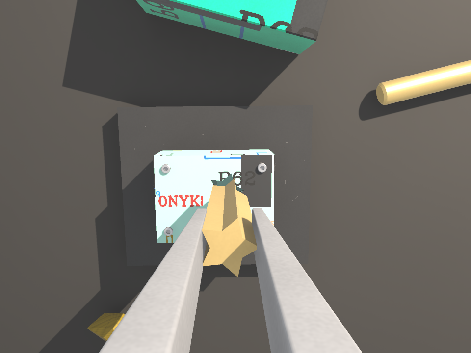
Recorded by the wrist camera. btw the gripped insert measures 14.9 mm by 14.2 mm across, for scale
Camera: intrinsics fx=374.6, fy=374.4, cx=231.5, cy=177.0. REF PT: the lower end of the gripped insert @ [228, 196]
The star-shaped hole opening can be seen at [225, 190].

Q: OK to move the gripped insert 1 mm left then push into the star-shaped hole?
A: No. Tilt the gripped insert's rear end 2 deg down in the image, pivoting on its tip. Then make that move, and slide it straight in.
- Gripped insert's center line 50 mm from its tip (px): [228, 228]
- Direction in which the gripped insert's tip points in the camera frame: [-0.01, -0.14, 0.99]
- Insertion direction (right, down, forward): [-0.01, -0.18, 0.98]
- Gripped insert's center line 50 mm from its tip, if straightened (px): [227, 235]
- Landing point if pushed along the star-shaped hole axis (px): [228, 191]
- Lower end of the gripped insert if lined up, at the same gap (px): [225, 195]
